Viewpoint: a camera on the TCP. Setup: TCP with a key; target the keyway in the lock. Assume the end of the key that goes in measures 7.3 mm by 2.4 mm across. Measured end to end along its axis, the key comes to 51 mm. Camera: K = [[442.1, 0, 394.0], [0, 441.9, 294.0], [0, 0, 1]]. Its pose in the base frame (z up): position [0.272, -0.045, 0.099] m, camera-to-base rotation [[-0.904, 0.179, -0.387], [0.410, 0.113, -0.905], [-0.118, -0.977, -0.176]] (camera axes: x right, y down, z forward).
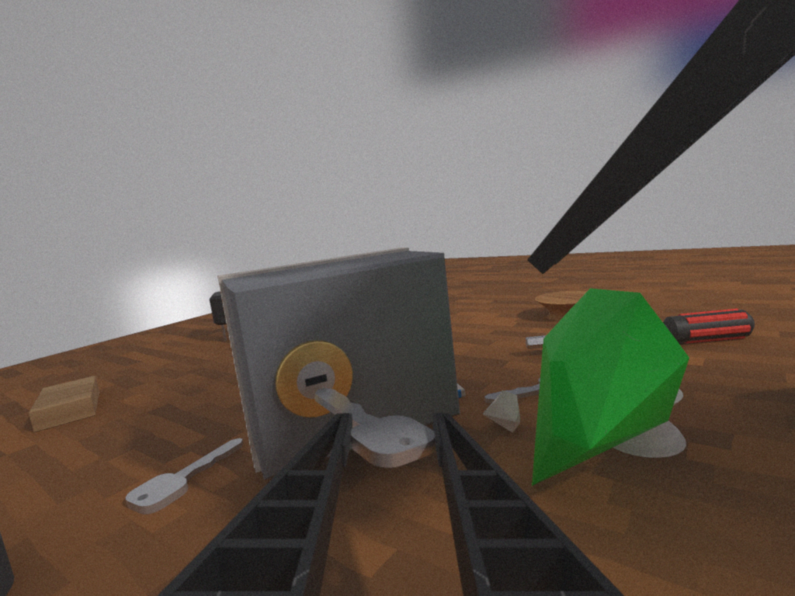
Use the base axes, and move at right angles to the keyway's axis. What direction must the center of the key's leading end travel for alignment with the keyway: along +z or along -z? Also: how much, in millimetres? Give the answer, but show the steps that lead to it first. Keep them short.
Move right ≈ -0.4 mm, along [-0.99, 0.00, -0.13]
Move down in the image ≈ -2.8 mm, along [0.13, 0.00, -0.99]
z: -0.4 × -0.13 + -2.8 × -0.99 = 2.8 mm
=> 2.8 mm +z
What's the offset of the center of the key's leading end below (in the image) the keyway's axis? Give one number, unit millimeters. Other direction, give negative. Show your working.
Leading end at (321, 392), keyway at (316, 380)
Gap along the axis ≈ 4.6 mm
Pushed straight in, it lands at (317, 388)
Its miss has a component of 8.0 px down in the image
Scale that way ≈ 2.81 px/mm
Offset = 8.0 / 2.81 = 2.8 mm
=> 2.8
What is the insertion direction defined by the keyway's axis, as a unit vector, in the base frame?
[0.00, -1.00, 0.00]
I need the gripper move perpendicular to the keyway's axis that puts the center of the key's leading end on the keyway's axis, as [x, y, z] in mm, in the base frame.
[0.1, 0.0, 2.9]
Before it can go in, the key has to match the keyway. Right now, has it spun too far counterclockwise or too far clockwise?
clockwise
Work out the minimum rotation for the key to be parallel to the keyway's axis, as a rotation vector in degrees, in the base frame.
[2, 0, -11]
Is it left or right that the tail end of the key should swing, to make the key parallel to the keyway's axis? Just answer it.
left
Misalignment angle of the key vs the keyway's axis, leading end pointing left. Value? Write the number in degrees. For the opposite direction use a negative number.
11
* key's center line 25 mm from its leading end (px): (359, 417)
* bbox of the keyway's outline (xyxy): [304, 373, 327, 386]
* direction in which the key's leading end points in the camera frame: [-0.57, -0.11, 0.81]
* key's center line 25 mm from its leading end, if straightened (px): (344, 419)
